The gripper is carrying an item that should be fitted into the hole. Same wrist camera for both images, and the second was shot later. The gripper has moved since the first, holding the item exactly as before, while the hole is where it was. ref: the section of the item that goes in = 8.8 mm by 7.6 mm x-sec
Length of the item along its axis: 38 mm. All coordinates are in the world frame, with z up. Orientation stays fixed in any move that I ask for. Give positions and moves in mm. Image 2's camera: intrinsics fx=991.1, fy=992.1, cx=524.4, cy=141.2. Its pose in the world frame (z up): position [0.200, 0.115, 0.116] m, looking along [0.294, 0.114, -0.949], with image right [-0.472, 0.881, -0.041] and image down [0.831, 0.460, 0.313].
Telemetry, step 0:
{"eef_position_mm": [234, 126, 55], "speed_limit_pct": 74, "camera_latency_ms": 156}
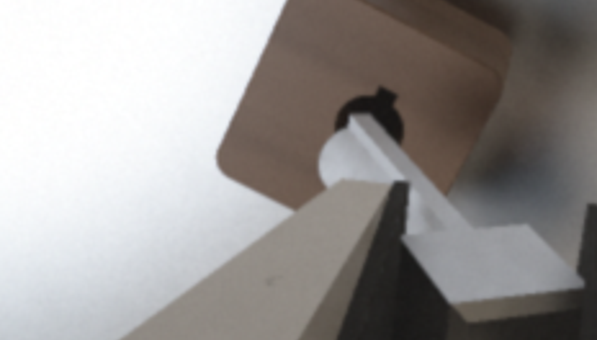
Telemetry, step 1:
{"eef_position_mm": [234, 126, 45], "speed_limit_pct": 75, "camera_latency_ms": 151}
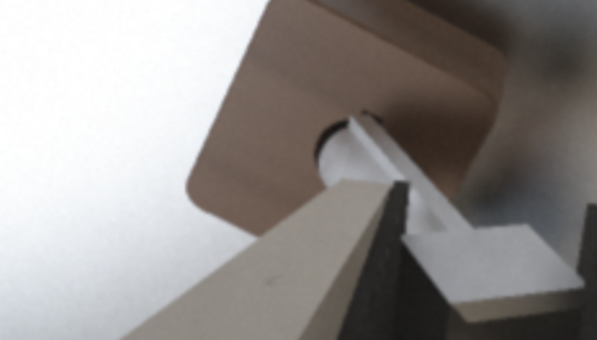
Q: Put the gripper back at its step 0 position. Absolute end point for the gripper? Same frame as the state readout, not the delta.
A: [234, 126, 55]

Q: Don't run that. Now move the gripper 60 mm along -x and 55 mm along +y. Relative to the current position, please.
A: [-60, 55, 0]
